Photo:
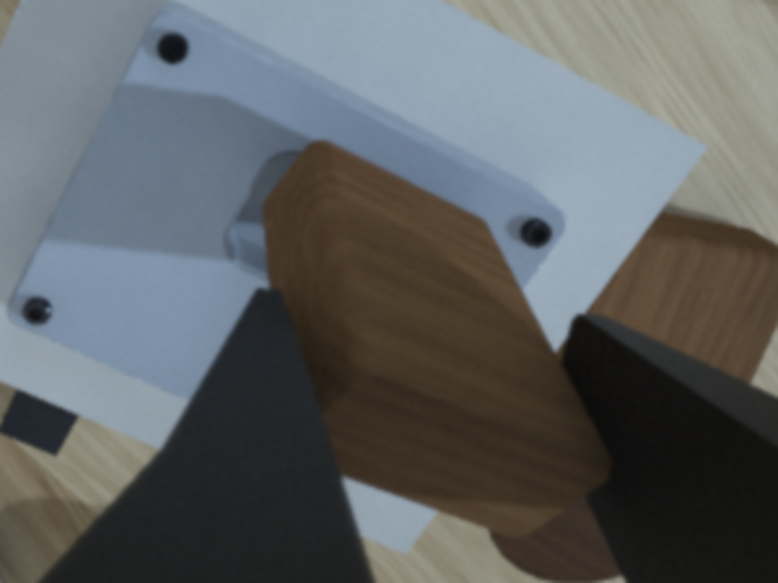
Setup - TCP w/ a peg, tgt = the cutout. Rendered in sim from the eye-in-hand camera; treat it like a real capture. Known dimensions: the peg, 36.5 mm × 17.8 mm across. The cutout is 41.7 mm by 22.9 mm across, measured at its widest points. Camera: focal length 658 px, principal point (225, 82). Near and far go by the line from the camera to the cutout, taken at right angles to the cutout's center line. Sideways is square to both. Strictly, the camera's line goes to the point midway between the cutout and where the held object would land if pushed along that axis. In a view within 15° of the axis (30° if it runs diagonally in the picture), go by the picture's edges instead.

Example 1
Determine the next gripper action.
Swing the peg's back end 6° right and 13° towards the camera, pivoting on its leading end. Turn it 2° counterclockwise, as seen from its back end. Shift the peg 6.3 mm left and 6.8 mm away from the camera. Then push it straight in.
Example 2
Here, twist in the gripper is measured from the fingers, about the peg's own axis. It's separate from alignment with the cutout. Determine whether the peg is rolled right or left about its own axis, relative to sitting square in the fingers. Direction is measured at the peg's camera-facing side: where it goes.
Right
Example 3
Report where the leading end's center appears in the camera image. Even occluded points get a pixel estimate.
(375, 215)
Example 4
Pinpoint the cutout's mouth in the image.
(351, 250)
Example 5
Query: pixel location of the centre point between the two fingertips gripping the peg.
(417, 353)
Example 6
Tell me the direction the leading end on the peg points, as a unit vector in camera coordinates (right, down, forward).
[0.00, -0.48, 0.88]
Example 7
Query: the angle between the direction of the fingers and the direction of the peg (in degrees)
15°
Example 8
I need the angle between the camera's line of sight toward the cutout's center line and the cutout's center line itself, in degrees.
30°
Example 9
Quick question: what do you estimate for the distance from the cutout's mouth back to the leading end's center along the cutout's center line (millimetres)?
4.0 mm
